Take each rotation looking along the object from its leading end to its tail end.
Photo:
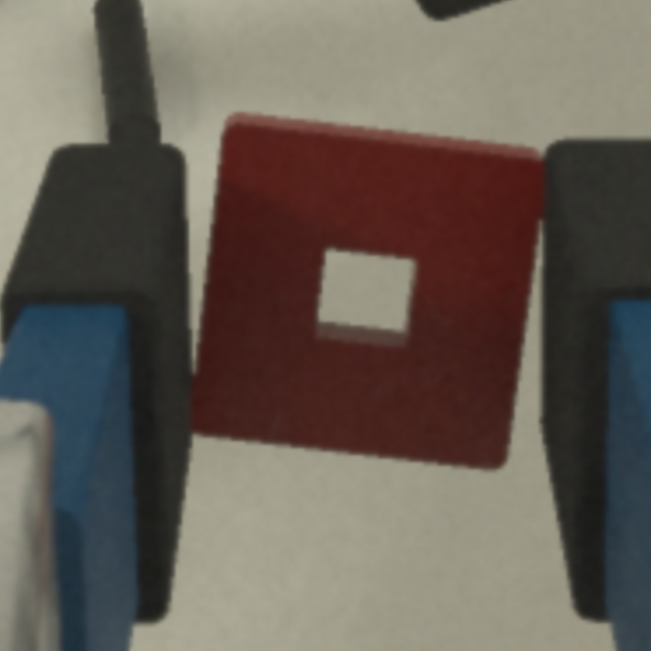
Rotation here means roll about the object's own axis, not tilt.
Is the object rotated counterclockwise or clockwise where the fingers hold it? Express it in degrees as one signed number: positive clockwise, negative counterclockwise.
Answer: -7.7
